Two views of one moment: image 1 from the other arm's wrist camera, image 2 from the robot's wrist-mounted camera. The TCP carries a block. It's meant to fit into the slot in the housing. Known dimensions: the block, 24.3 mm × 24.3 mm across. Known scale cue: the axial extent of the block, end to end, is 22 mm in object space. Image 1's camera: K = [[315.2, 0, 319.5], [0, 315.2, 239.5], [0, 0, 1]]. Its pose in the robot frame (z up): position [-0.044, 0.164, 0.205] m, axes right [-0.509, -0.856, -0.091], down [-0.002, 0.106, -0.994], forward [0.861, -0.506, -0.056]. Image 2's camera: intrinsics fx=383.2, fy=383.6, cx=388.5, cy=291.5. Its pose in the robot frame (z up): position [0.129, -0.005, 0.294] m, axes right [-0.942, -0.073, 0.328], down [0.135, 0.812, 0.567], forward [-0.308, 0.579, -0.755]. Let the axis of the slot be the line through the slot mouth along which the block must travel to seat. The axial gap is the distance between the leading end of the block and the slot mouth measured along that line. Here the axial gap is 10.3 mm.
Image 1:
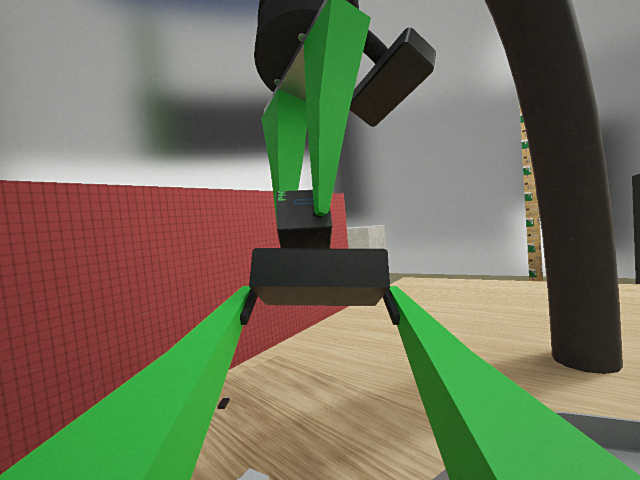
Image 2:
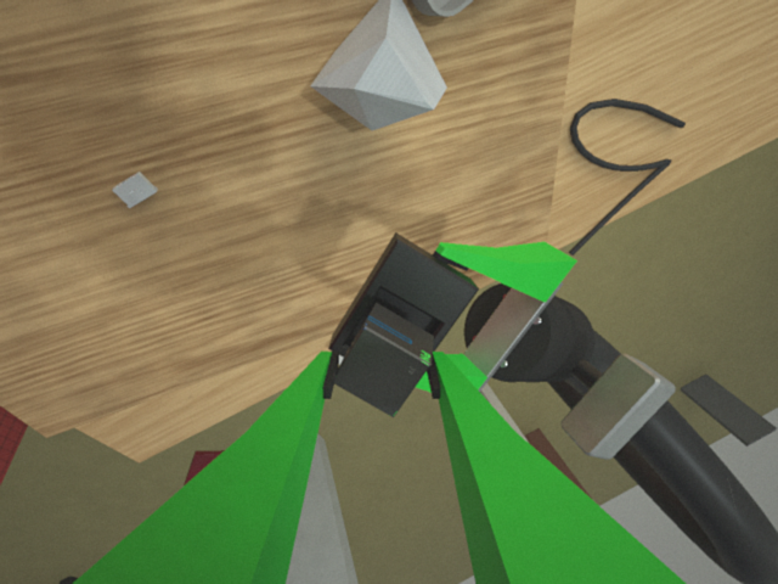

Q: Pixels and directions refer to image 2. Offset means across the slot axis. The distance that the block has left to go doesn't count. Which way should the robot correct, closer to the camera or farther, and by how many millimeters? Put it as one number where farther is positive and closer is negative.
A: +1 mm

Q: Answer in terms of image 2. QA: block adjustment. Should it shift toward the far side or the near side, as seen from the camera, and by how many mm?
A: Far side, 1 mm

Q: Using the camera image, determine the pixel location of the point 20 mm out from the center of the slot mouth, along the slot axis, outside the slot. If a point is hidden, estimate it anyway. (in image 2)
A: [394, 358]

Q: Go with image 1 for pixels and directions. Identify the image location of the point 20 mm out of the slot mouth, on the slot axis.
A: [305, 222]

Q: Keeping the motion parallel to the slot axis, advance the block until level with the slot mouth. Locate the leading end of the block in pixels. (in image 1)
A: [304, 263]

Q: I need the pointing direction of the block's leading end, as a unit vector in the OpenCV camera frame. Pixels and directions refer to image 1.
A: [0.08, 0.86, -0.50]

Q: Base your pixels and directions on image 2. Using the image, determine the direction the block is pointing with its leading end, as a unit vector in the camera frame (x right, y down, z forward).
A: [0.15, -0.32, 0.94]

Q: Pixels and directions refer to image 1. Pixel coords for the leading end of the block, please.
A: [305, 242]

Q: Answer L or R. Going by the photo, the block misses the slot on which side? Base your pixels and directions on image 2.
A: L

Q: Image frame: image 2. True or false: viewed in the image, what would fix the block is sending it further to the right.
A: True

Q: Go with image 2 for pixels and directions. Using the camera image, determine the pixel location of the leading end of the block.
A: [389, 344]

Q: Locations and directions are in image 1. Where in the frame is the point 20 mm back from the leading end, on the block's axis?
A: [303, 207]

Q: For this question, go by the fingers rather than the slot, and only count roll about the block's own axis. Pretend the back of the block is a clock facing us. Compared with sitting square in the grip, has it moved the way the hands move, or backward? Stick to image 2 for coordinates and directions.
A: It has moved the way the hands move, 29°.

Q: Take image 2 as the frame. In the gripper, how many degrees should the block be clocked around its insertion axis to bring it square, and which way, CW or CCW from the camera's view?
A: 29° CCW

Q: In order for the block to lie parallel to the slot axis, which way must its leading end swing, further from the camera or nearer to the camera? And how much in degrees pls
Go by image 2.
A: 0°

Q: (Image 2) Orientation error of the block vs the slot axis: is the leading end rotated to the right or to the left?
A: right

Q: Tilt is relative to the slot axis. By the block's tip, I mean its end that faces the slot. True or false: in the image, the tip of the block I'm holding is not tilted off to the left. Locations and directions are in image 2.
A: True

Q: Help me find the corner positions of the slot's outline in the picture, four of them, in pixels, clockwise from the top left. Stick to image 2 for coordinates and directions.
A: [381, 289], [441, 324], [403, 377], [345, 345]

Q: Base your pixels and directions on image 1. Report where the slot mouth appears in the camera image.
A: [304, 262]

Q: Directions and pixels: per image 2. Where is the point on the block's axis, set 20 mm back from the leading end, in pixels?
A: [380, 371]

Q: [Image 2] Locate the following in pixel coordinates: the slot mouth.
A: [393, 335]

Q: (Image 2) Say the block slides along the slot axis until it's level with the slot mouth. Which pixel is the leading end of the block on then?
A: [388, 332]

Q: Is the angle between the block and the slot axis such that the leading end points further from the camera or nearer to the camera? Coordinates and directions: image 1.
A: nearer
